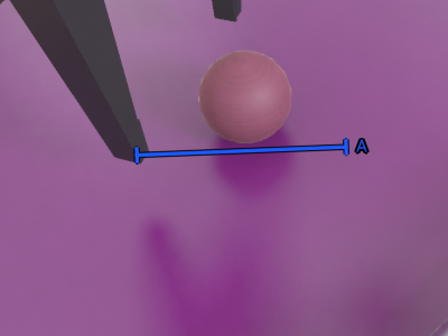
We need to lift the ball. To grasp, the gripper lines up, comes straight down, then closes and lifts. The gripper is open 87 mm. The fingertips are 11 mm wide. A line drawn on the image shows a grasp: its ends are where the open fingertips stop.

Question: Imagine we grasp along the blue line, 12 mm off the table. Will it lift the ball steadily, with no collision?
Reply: No
